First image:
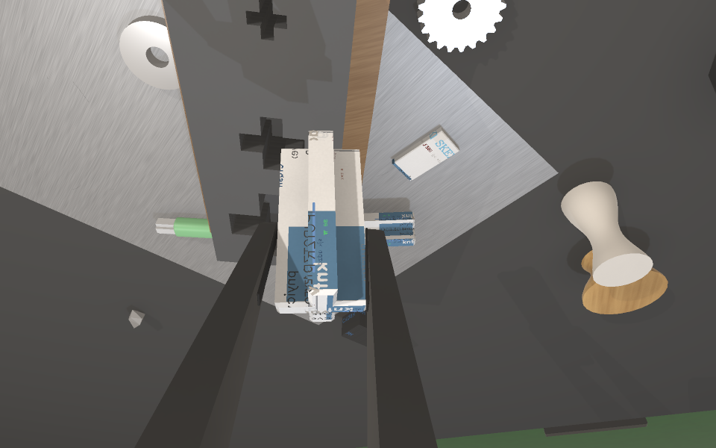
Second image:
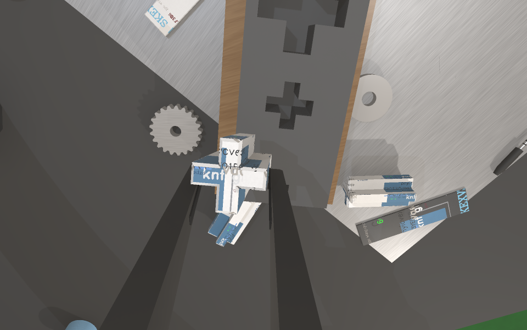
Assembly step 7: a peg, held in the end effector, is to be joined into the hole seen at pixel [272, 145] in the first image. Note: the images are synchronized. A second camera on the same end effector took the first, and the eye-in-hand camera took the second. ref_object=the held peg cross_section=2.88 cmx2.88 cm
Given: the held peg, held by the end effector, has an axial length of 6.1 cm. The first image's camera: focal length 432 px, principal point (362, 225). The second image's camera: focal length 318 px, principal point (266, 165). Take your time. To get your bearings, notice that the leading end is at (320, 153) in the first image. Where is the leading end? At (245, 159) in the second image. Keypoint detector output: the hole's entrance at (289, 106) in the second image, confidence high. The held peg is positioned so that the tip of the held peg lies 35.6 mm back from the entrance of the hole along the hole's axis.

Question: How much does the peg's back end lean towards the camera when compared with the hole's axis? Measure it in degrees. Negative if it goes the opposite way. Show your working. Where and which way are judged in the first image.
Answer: Leading end at (320, 153)
50 mm back along its center line: (322, 277)
If it were straight, that would be at (307, 256)
The difference has a component of 22.4 px further from the camera
At about 1.98 px/mm, that's 22.4 / 1.98 = 11.3 mm
Its back end leans asin(11.3 / 50) = 13° that way, so its leading end points nearer to the camera
Final answer: -13
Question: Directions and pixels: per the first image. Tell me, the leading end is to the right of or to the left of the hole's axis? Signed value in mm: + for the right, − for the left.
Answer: +20.3
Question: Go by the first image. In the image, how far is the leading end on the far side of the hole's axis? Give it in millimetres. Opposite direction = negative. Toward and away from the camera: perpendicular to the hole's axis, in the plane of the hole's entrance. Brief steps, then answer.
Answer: The first image: leading end at (320, 153), hole at (272, 145)
The second image: leading end at (245, 159), hole at (289, 106)
Let g be the gap along the axis, d the offset away from the first image's camera, and s the offset to the right in the first image
s ≈ 20.3 mm
In the first image it looks -1.9 mm out along the axis: 0.62 g + 0.78 d - 0.06 s = -1.9
In the second image it looks 16.6 mm out along the axis: 0.22 g - 0.74 d - 0.63 s = 16.6
Solving: g = 35.6 mm, d = -29.1 mm
Final answer: -29.1
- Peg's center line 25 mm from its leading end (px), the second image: (240, 164)
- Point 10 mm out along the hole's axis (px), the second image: (290, 109)
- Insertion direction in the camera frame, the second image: [-0.02, -0.38, 0.93]
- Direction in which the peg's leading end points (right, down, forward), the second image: [0.05, -0.13, 0.99]
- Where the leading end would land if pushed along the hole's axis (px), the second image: (247, 140)
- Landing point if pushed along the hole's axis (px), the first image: (327, 103)
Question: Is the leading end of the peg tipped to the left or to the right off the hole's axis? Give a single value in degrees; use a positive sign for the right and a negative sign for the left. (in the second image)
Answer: +4
